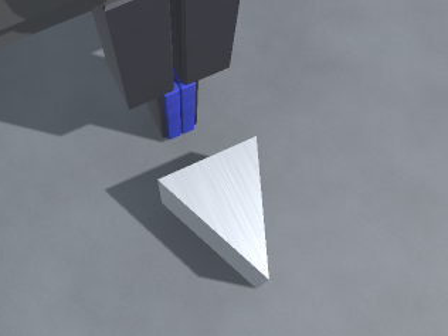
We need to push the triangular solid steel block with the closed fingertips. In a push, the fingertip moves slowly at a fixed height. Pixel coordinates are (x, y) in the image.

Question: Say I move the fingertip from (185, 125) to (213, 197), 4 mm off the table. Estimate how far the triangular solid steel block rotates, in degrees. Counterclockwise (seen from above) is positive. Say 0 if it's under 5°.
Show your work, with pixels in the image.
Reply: In the image, it goes mostly down.
The center of mass is at (224, 208). Projected to the push's height, it's at (222, 215).
The push's line passes through the center of mass.
Pushing down, through the center of mass, slides it with almost no turn.
Answer: 0
